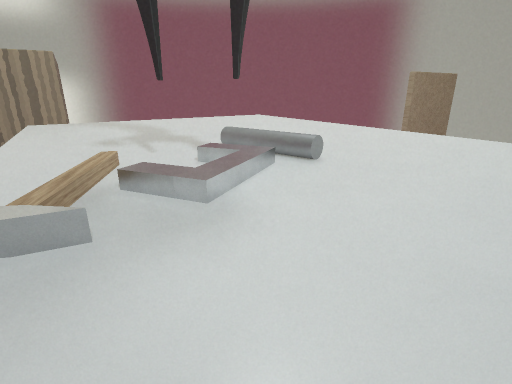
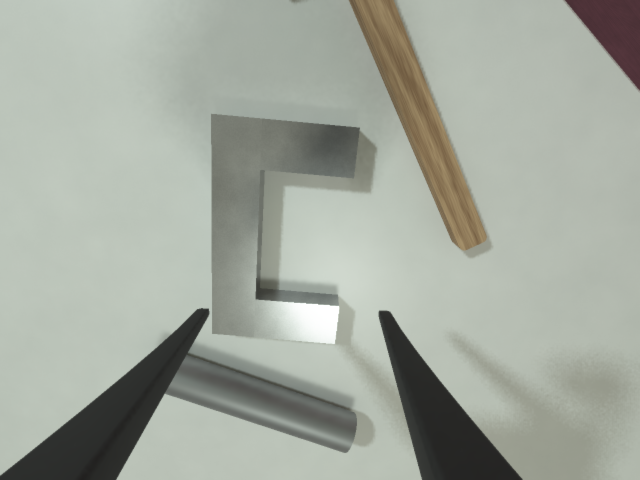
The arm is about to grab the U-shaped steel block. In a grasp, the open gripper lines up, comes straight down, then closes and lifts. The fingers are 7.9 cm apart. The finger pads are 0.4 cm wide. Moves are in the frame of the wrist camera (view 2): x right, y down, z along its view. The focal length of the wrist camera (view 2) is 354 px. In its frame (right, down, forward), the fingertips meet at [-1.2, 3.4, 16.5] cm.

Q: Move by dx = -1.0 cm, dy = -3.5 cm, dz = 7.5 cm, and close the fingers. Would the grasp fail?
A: Yes.

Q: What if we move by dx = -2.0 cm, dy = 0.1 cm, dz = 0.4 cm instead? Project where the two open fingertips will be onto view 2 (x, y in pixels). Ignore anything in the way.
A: [170, 312] and [335, 314]

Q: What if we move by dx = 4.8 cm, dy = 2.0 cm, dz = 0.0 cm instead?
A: [313, 354] and [482, 357]

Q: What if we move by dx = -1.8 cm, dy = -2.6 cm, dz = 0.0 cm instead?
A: [170, 255] and [339, 257]

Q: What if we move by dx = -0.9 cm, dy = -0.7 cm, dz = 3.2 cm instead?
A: [211, 287] and [353, 289]

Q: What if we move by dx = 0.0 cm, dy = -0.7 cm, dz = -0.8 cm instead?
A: [203, 299] and [381, 301]

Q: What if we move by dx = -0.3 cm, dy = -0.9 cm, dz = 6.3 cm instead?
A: [235, 278] and [358, 279]

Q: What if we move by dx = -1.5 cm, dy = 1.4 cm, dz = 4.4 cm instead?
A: [207, 320] and [341, 322]
